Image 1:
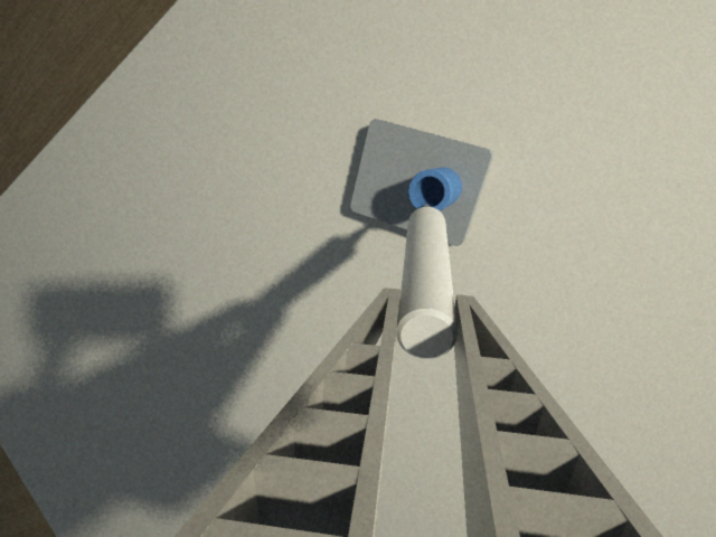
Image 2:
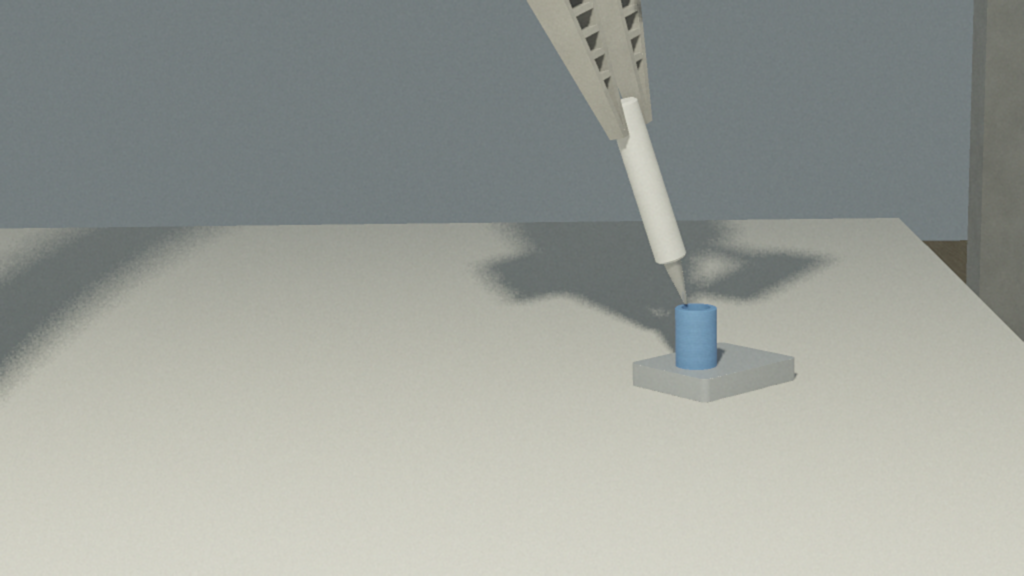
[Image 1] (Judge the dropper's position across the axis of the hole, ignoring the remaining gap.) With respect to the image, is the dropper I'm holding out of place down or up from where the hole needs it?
down

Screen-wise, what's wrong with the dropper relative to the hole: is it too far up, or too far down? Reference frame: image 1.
It's too far down on the screen.

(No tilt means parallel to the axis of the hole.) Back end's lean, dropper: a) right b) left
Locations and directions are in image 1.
a

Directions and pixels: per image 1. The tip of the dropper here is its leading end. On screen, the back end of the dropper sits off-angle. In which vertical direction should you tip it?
Up

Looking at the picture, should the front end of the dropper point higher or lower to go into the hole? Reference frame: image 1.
lower

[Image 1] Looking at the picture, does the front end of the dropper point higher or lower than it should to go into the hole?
higher
